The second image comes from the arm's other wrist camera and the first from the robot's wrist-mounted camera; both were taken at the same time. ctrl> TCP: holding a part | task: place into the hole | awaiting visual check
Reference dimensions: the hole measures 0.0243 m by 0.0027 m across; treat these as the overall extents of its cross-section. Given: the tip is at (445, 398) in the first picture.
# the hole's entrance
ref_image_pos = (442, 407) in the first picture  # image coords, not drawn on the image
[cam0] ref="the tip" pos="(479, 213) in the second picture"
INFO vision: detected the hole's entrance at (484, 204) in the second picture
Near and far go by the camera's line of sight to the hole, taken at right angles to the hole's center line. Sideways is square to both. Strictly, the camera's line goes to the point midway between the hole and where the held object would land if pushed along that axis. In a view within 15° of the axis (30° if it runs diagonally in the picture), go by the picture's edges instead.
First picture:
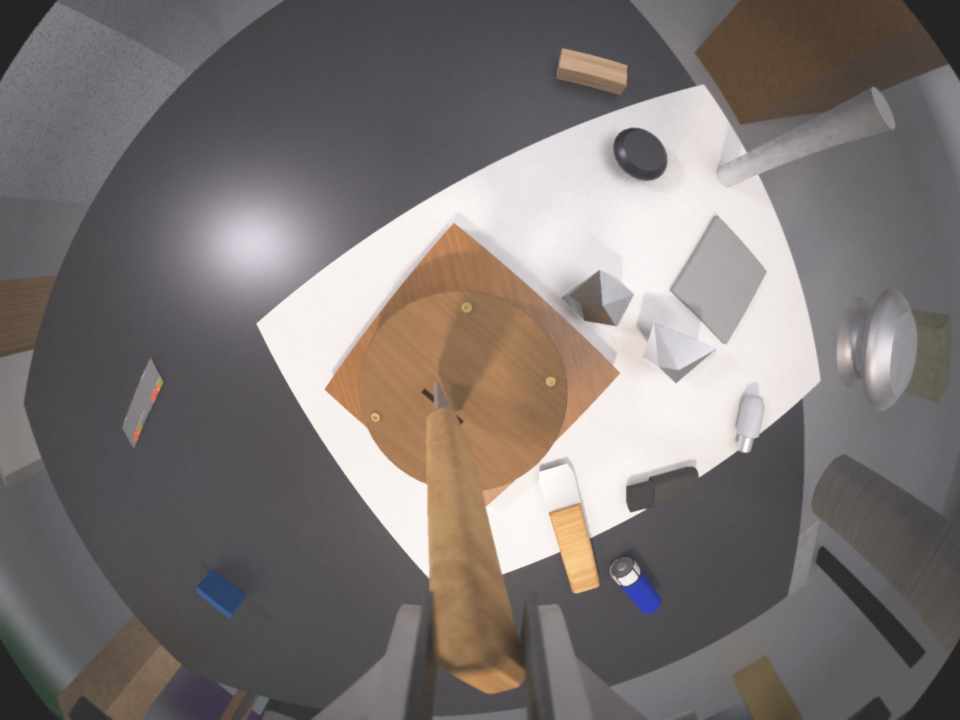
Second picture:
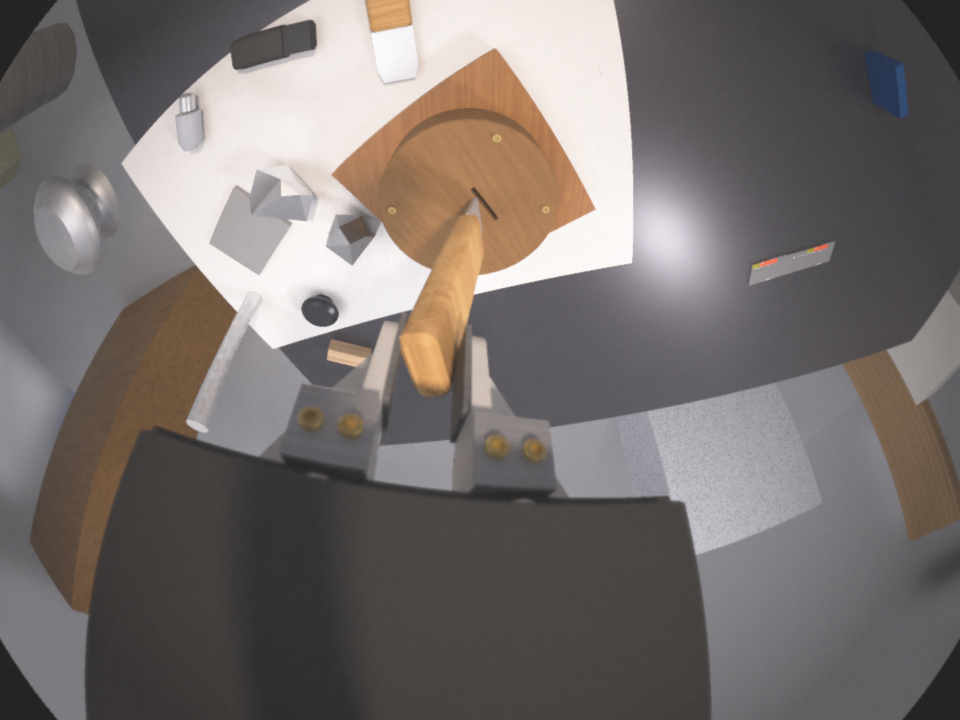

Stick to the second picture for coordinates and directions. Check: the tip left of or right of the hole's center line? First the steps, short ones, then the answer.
Tip at (479, 213), hole at (484, 204)
Gap along the axis ≈ 2.7 mm
Pushed straight in, it lands at (479, 211)
Its miss has a component of 6.4 px left
Scale that way ≈ 1.82 px/mm
Offset = 6.4 / 1.82 = 3.5 mm
Answer: Left

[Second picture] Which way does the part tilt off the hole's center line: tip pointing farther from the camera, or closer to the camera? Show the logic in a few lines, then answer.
Tip at (479, 213)
50 mm back along its center line: (465, 251)
If it were straight, that would be at (483, 267)
The difference has a component of 15.9 px closer to the camera
At about 1.87 px/mm, that's 15.9 / 1.87 = 8.5 mm
Its rear end leans asin(8.5 / 50) = 10° that way, so its tip points farther from the camera
Answer: Farther

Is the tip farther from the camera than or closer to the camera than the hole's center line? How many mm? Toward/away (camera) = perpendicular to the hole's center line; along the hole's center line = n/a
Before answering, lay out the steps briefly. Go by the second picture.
The second picture: tip at (479, 213), hole at (484, 204)
The first picture: tip at (445, 398), hole at (442, 407)
Let g be the gap along the axis, d the offset away from the second picture's camera, and s the offset to the right in the second picture
s ≈ -3.5 mm
In the second picture it looks 5.0 mm out along the axis: 0.45 g + 0.89 d + 0.02 s = 5.0
In the first picture it looks -4.2 mm out along the axis: 0.35 g - 0.65 d + 0.67 s = -4.2
Solving: g = 2.7 mm, d = 4.3 mm
Answer: Farther, 4.3 mm

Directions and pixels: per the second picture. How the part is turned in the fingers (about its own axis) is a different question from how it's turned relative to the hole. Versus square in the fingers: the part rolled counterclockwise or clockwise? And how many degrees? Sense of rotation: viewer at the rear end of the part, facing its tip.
Counterclockwise, 23 deg

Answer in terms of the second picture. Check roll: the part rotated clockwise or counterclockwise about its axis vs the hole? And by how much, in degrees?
Clockwise, 26 deg

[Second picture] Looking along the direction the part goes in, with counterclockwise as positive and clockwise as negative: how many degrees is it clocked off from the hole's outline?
-26°
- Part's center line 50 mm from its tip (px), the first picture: (452, 458)
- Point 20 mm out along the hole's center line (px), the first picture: (435, 422)
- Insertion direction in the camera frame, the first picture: [0.05, -0.18, 0.98]
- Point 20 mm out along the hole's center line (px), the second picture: (486, 221)
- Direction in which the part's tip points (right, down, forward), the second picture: [0.12, -0.68, 0.72]
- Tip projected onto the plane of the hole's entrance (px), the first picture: (446, 396)

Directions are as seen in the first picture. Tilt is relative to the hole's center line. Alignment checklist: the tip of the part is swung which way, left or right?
left

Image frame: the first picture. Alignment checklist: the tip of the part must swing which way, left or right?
right
